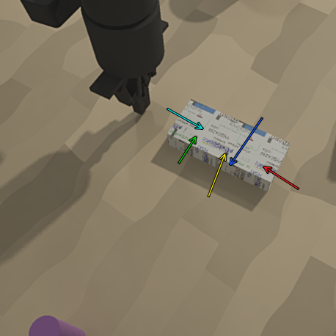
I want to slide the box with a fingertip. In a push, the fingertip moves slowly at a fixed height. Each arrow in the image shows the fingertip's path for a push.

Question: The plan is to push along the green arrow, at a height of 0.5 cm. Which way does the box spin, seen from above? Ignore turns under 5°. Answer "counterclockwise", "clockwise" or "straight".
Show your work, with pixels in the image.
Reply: The push goes from [179, 162] to [195, 137].
In the image, it goes mostly up.
The center of mass is at [228, 144].
The push's line passes left of the center of mass.
Pushing up, left of the center of mass, turns it clockwise.
Answer: clockwise
